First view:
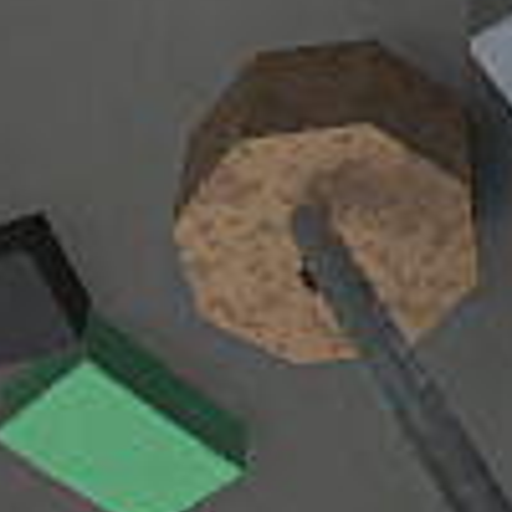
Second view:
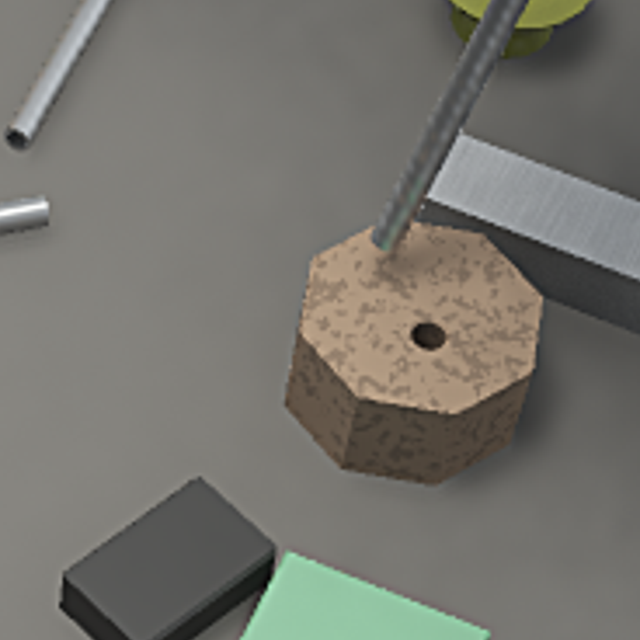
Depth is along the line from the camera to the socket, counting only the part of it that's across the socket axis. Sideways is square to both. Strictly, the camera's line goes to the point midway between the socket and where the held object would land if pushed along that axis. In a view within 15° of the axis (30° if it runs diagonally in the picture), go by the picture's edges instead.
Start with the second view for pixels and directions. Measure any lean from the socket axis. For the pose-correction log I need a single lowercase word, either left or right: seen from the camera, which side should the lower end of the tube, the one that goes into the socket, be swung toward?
right
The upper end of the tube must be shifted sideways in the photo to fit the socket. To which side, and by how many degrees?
Left, 12.2°
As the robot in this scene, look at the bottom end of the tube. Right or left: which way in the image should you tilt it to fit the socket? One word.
right
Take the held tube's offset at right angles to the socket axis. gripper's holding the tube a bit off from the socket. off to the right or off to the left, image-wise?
to the left
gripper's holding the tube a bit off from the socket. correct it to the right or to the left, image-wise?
to the right
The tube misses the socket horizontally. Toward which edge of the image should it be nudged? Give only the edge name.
right
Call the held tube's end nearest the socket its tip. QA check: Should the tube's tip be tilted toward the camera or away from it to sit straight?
The tip should be tilted 17.9° away from the camera.
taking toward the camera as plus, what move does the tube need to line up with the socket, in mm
+12.5 mm
